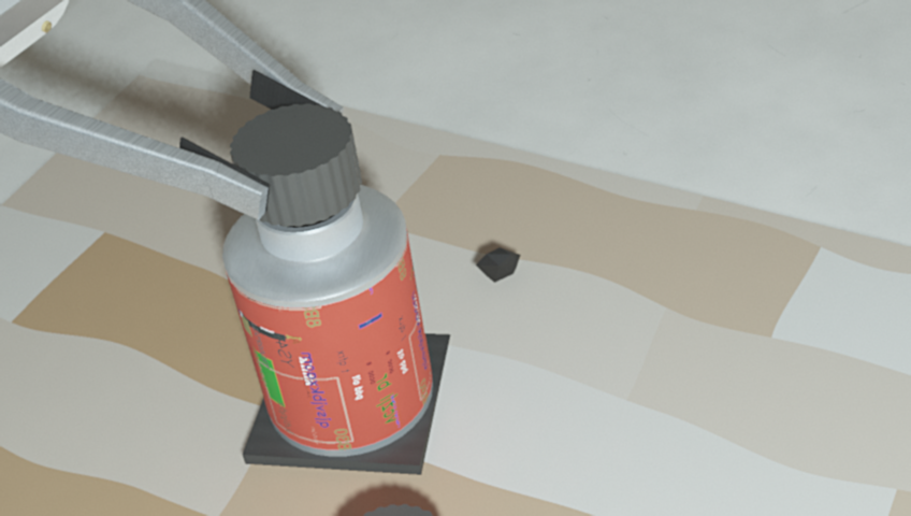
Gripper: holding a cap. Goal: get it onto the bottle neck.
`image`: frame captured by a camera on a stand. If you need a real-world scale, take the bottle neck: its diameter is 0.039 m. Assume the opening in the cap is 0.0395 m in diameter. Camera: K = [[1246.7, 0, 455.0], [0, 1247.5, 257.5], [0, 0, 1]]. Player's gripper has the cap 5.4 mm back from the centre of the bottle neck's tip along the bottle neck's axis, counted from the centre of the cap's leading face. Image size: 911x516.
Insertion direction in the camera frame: [0.11, 0.75, 0.65]
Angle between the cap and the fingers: 70.3°

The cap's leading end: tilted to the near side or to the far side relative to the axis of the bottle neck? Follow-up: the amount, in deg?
Near side, 0.1°
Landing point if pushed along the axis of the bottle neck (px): (305, 200)
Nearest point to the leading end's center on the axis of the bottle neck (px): (302, 188)
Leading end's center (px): (302, 188)
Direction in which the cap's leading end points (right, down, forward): [0.11, 0.76, 0.65]
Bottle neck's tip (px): (305, 200)
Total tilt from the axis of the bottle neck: 0.1°
